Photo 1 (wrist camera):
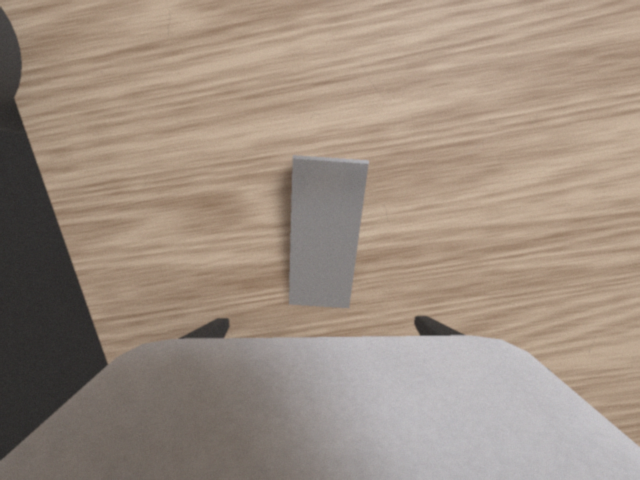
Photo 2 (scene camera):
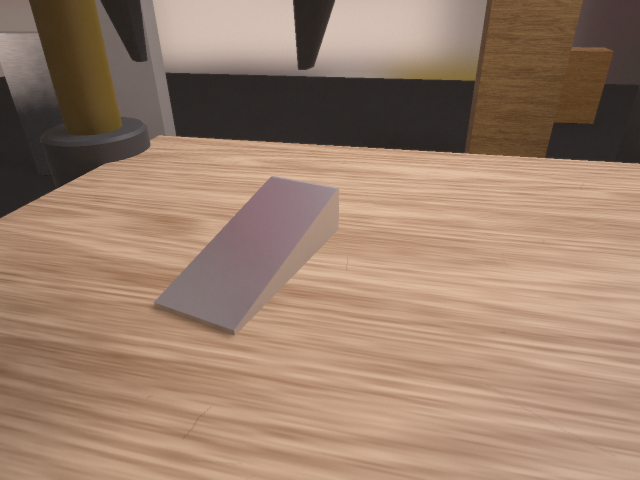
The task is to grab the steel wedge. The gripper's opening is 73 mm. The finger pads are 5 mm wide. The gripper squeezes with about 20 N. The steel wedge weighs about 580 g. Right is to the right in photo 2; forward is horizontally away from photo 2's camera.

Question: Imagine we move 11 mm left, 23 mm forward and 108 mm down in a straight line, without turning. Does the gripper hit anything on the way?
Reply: Yes
